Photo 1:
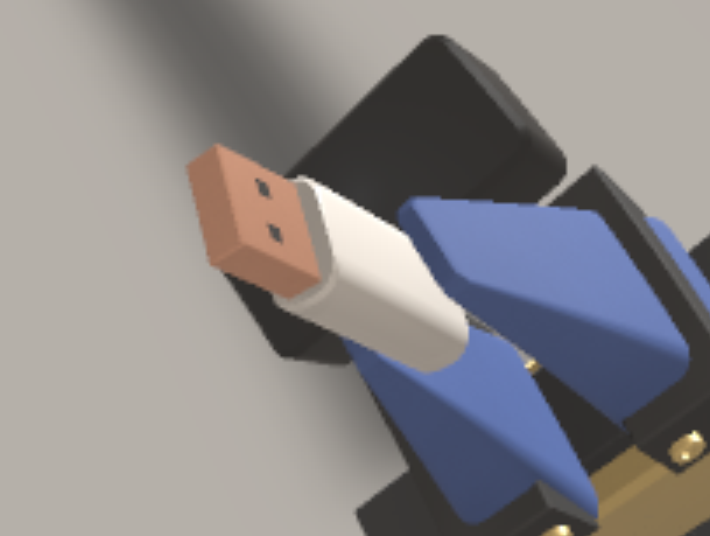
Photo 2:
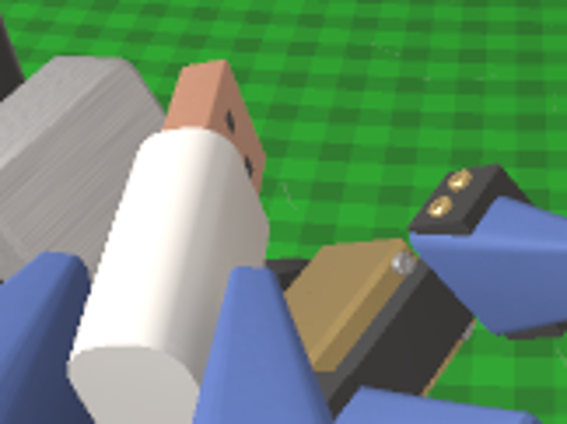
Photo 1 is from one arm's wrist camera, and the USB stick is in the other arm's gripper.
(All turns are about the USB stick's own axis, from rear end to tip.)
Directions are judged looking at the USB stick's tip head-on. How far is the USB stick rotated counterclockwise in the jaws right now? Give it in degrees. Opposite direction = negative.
-14.4
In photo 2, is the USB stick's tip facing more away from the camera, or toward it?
Away
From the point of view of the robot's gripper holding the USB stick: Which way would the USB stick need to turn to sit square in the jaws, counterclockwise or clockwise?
Clockwise
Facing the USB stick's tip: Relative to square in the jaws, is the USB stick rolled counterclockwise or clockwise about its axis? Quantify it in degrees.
Clockwise, 14.4°
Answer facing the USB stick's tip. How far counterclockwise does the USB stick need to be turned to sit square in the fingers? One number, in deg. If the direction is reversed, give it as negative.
+14.4
